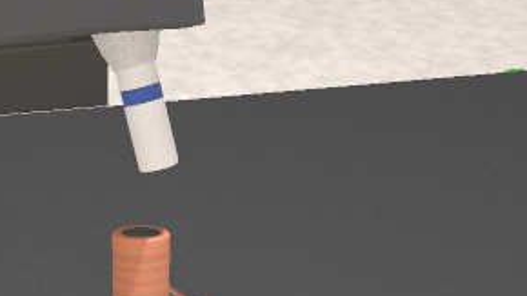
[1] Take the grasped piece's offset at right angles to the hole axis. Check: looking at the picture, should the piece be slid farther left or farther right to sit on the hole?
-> Farther left

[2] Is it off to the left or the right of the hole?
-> right

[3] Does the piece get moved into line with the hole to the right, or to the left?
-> left

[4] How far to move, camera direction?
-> 3.7 mm away from the camera.

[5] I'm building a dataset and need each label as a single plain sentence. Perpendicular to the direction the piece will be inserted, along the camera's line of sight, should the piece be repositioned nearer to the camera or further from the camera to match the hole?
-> It should be repositioned further from the camera.

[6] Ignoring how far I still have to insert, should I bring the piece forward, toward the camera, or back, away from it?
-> I should bring it back.

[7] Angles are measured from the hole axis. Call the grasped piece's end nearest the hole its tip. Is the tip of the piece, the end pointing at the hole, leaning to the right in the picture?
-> Yes
